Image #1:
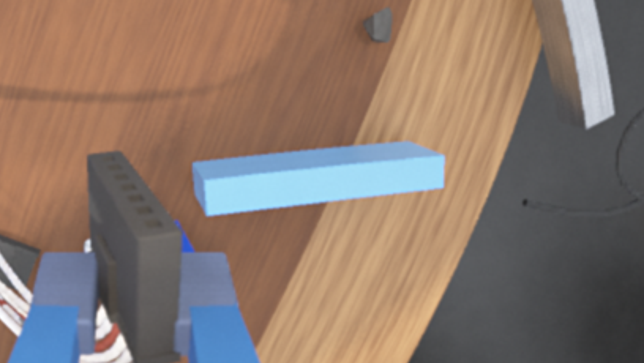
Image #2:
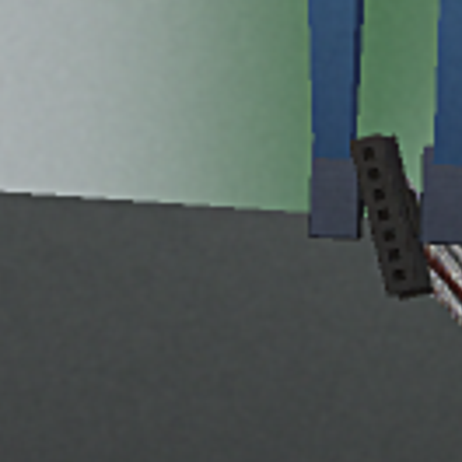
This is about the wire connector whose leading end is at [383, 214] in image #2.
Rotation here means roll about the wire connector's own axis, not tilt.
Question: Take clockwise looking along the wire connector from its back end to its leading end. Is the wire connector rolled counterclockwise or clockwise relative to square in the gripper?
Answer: Clockwise
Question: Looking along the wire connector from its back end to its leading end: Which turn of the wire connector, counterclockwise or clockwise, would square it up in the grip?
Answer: Counterclockwise
